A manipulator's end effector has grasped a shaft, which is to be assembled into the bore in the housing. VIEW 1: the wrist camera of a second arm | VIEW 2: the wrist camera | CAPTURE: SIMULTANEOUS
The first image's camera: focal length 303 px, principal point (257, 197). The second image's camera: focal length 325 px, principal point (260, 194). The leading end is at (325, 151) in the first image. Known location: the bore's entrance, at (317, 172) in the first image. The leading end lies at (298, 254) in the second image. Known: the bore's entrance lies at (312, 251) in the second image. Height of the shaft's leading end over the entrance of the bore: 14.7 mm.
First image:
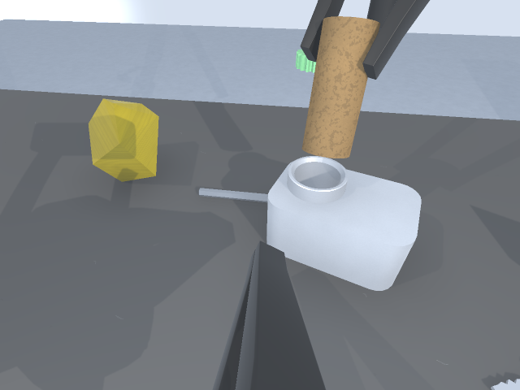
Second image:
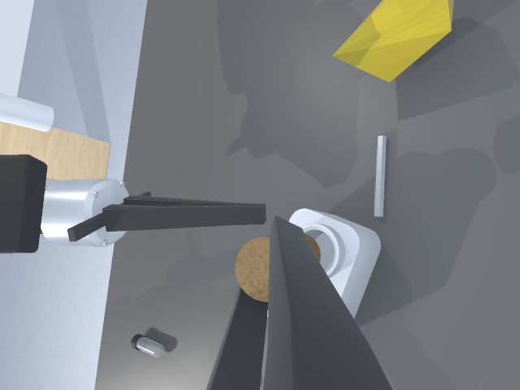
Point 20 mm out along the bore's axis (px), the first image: (322, 141)
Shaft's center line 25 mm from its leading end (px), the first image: (334, 104)
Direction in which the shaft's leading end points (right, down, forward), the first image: [-0.11, 0.92, 0.39]
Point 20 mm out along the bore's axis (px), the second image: (295, 250)
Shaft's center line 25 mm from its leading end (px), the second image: (287, 259)
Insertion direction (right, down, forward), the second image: [0.61, 0.14, 0.78]
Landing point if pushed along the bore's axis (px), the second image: (310, 254)
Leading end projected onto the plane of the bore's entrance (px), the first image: (321, 173)

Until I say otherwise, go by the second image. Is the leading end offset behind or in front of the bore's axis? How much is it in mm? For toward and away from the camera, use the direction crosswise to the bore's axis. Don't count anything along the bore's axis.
1.3 mm behind

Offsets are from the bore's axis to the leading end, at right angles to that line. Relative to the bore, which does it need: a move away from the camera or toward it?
toward

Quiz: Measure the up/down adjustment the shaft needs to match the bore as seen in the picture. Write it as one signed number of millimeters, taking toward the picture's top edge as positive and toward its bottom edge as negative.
+2.1 mm

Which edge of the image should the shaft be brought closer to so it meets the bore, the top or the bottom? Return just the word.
top

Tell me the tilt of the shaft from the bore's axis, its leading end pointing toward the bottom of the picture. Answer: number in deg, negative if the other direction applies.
-5

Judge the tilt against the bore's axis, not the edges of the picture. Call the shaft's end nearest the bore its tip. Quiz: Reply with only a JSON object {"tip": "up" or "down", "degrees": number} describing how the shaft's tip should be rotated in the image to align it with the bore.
{"tip": "down", "degrees": 5}

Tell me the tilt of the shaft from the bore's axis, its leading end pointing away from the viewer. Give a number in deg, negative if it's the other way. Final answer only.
18

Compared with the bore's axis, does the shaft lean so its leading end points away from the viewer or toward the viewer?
Away
